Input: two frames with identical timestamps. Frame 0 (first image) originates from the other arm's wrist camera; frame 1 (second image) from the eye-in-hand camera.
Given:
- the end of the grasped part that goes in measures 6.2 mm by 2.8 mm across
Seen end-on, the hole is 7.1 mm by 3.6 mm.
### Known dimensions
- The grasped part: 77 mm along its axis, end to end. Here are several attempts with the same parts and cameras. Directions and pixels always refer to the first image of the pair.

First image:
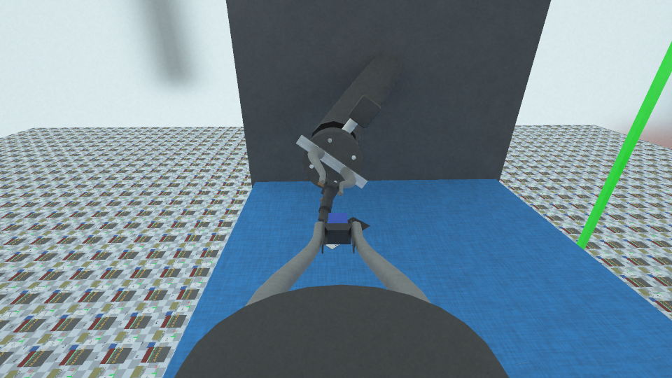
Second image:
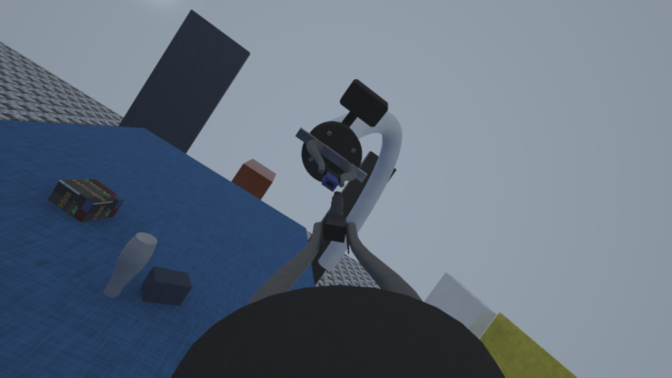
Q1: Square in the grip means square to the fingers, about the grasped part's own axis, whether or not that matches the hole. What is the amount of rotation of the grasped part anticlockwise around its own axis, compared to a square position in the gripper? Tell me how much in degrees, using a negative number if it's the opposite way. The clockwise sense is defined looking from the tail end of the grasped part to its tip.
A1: -10

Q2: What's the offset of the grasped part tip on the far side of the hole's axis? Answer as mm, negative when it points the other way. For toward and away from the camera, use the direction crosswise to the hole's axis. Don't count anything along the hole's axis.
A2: 2.3

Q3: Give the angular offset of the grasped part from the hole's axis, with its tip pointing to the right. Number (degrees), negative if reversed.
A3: -3

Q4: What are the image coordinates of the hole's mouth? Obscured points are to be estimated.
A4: (337, 218)

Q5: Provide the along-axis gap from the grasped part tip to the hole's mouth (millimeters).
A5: 0.3

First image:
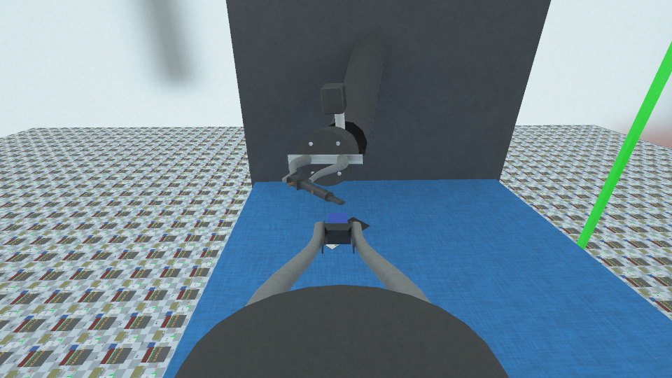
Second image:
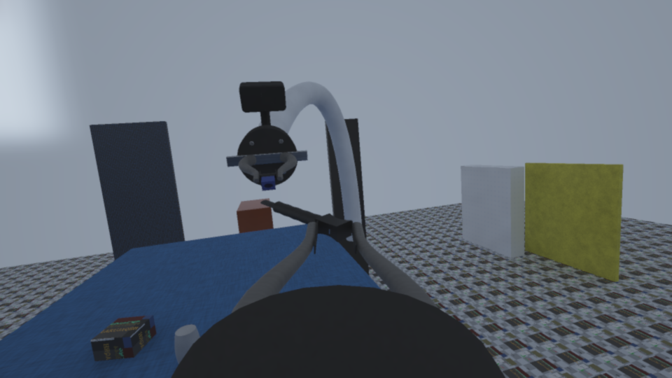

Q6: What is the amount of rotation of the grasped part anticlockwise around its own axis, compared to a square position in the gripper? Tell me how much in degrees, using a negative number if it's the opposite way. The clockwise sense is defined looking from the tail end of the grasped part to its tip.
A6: 1

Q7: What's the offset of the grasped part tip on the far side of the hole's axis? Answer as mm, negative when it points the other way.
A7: 2.3

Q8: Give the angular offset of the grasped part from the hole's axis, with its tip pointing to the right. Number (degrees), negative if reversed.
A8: 34

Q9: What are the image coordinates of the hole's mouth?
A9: (337, 218)

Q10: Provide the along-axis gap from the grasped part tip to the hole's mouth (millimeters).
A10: 33.7
